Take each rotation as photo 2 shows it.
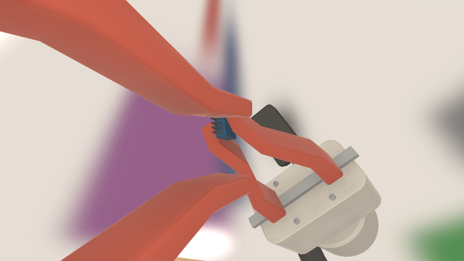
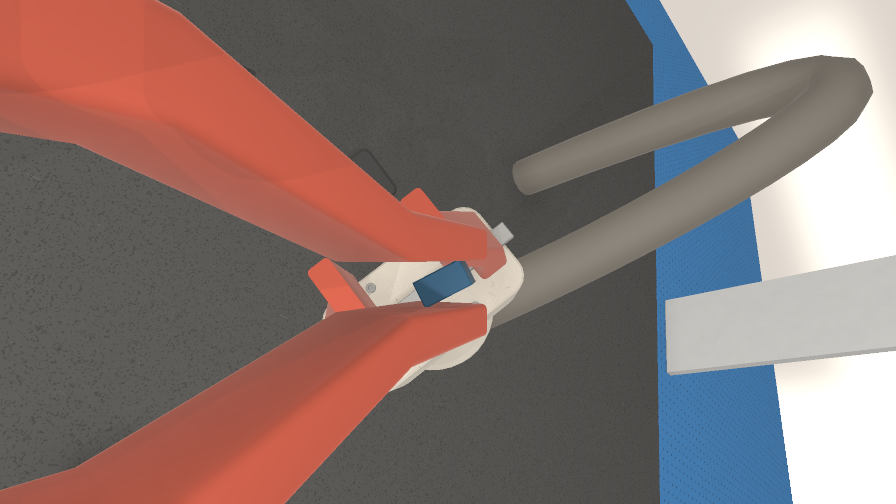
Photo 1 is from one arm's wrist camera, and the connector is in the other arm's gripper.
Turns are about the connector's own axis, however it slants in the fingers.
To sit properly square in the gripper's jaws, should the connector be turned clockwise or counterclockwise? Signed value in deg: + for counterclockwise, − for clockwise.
-27
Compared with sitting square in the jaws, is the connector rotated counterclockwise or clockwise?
counterclockwise
